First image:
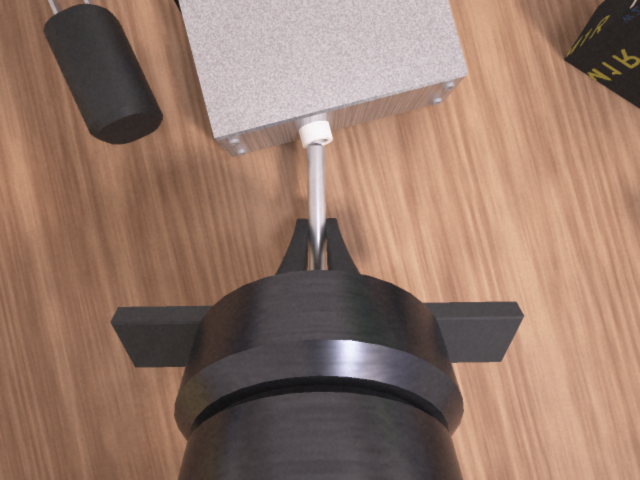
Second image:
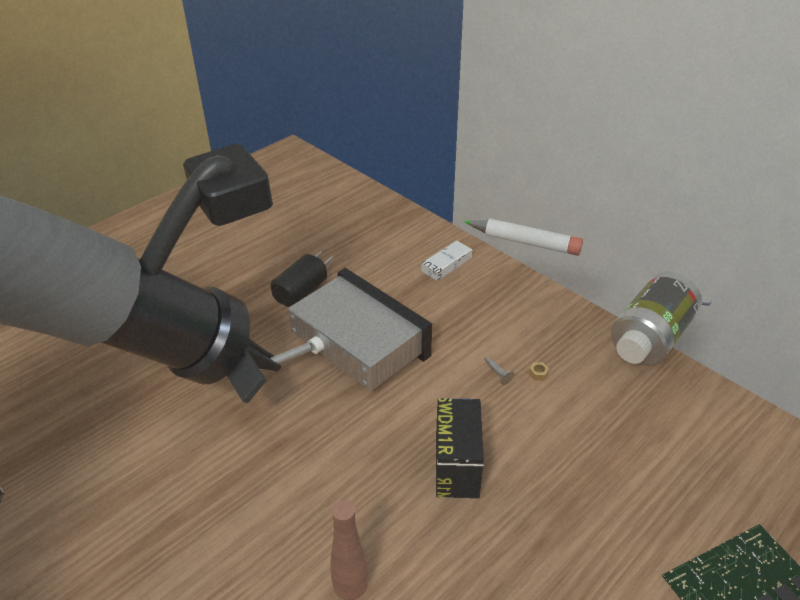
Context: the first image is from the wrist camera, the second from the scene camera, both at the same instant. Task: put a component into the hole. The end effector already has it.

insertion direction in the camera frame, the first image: [-0.26, -0.97, 0.03]
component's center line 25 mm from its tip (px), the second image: (280, 358)
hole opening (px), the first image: (317, 143)
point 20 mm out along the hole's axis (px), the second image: (292, 360)
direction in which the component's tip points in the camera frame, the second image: [0.85, -0.35, 0.39]
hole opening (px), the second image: (312, 347)
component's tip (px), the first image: (315, 144)
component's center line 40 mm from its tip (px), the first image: (317, 250)
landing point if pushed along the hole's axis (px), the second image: (311, 345)
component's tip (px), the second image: (310, 346)
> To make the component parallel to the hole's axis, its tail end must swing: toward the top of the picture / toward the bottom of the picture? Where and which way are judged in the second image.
down
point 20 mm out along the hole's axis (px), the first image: (331, 193)
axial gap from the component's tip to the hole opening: 0.07 cm
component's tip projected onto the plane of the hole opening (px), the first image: (315, 143)
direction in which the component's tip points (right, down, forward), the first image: [-0.01, -1.00, 0.03]
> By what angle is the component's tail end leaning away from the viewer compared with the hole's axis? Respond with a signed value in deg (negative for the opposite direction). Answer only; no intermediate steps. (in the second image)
9
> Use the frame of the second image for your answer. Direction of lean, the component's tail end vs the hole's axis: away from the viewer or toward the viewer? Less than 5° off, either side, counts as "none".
away
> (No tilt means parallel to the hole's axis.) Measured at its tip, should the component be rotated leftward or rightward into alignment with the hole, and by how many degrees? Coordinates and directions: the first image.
Leftward, 14°
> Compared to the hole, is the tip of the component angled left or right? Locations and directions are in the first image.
Right.
